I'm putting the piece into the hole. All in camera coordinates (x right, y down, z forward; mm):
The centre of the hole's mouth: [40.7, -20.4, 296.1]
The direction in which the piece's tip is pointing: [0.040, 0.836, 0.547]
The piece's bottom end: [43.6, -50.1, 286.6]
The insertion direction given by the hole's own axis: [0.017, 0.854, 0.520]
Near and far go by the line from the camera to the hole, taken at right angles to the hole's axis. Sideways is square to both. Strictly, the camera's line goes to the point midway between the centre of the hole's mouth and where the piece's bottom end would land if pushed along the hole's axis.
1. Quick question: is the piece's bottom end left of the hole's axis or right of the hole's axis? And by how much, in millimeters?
Right, 2 mm
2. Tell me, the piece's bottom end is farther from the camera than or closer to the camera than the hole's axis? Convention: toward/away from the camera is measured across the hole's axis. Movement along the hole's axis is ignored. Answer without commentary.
Farther
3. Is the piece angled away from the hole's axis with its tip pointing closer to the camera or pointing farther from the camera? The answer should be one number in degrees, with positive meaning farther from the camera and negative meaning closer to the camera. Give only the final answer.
2
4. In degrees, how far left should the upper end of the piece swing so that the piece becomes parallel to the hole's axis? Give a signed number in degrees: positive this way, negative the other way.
-1
